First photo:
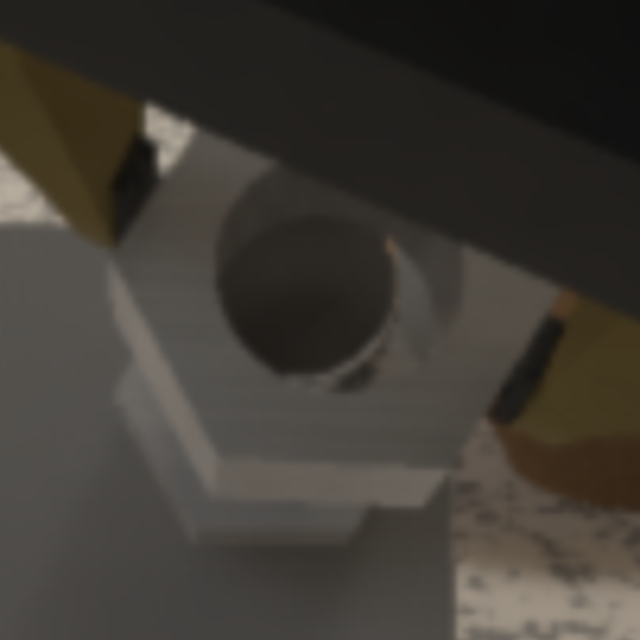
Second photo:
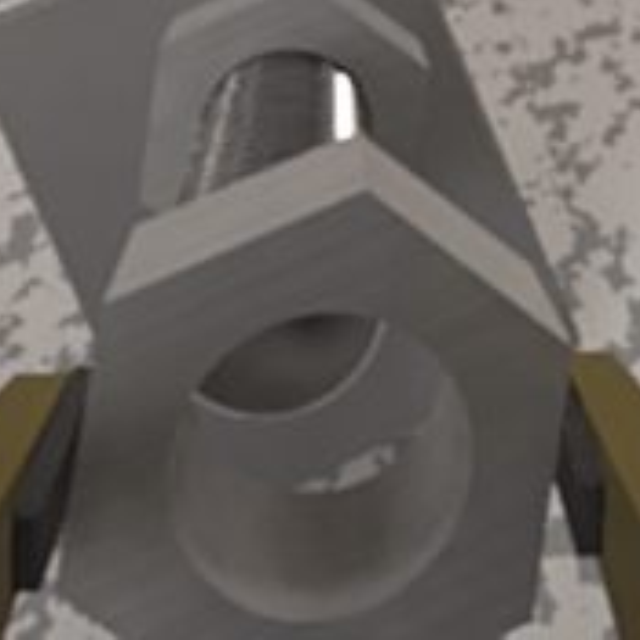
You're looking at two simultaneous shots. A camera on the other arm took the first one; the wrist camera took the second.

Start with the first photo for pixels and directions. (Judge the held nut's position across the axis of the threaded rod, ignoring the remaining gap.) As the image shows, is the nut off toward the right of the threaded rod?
Yes
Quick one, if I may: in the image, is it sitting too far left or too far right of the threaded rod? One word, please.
right
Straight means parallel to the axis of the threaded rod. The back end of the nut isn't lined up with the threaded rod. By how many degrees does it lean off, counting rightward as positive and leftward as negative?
+2°
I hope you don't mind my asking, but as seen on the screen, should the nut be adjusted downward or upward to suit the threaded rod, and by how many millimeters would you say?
Upward, 6 mm
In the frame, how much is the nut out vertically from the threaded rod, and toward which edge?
6 mm, toward the bottom edge
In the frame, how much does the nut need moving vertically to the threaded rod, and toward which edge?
6 mm, toward the top edge
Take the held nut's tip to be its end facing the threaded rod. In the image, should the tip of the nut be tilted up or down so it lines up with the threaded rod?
up
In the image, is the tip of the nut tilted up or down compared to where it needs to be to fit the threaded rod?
down
